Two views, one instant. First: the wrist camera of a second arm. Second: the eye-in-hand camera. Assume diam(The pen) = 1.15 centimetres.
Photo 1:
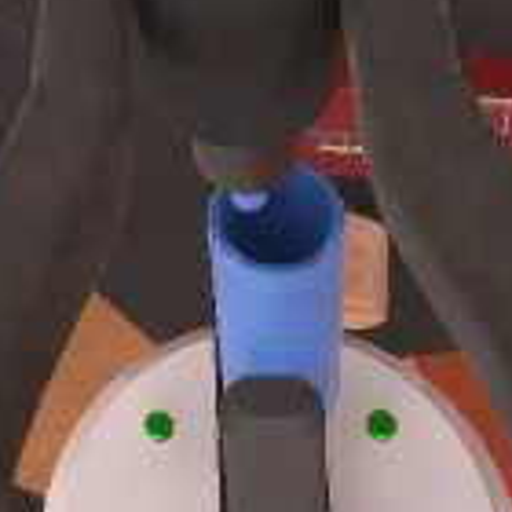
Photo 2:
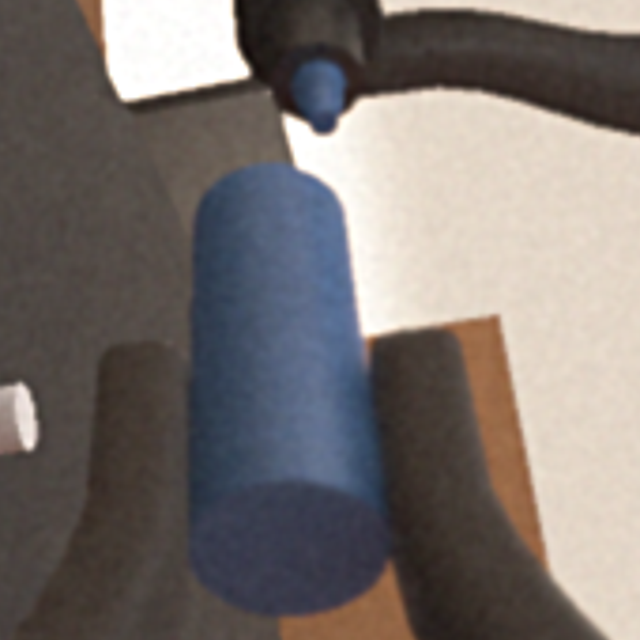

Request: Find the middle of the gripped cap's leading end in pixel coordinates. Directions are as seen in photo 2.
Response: [269, 226]
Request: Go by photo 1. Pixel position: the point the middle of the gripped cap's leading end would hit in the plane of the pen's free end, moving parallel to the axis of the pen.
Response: [273, 142]
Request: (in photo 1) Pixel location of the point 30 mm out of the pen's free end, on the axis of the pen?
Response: [257, 341]
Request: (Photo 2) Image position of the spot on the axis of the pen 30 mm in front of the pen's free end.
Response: [354, 306]
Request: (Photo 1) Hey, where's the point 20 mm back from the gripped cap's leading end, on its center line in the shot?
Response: [278, 301]
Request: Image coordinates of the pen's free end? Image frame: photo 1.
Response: [248, 196]
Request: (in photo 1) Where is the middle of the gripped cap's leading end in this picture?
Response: [275, 213]
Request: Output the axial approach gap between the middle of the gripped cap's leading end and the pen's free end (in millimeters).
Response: 13
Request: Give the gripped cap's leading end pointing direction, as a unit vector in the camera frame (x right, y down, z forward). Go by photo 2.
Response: [0.05, -0.61, 0.79]
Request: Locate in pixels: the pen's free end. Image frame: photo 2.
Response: [323, 124]
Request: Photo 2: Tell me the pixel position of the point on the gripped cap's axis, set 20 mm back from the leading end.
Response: [277, 361]
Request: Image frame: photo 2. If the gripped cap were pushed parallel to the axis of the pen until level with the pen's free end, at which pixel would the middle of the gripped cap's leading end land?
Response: [262, 152]
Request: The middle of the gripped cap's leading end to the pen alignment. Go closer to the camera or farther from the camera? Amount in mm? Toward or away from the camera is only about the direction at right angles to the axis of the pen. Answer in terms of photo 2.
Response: 2 mm closer
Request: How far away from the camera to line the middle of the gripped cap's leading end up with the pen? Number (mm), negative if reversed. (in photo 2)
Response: -2
